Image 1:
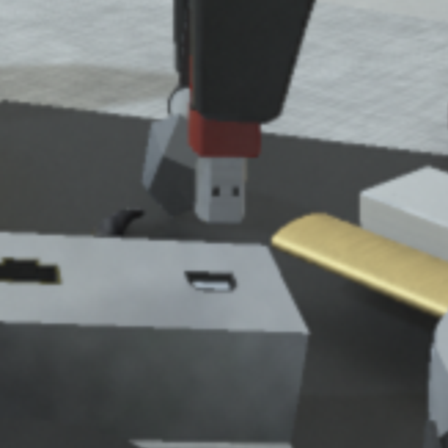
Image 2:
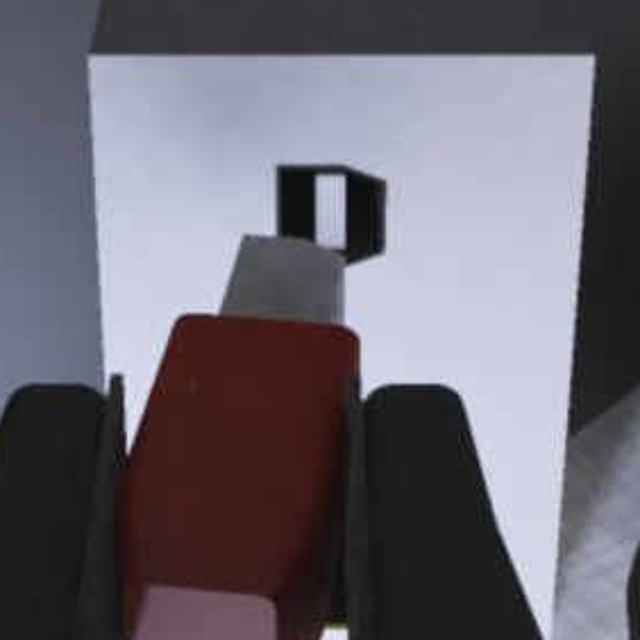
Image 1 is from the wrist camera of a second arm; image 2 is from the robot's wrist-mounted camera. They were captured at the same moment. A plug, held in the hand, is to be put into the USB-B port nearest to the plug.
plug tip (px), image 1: [220, 218]
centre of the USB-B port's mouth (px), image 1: [211, 281]
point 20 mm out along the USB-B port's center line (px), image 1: [225, 176]
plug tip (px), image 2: [294, 282]
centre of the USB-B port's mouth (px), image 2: [331, 217]
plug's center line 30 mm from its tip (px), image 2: [220, 564]
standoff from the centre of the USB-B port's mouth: 11.1 mm
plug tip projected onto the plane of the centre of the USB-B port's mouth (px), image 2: [294, 208]
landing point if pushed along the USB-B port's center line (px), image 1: [213, 275]

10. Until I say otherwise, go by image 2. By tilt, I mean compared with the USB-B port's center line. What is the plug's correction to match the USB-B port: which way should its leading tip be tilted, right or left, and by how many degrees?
Left, 9 degrees

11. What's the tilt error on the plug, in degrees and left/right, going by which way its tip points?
9° right

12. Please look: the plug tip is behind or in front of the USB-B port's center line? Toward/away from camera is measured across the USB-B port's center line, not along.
in front

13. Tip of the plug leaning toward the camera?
Yes

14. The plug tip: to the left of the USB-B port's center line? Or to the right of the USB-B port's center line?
left

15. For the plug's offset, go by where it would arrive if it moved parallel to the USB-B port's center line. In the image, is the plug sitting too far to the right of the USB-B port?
No
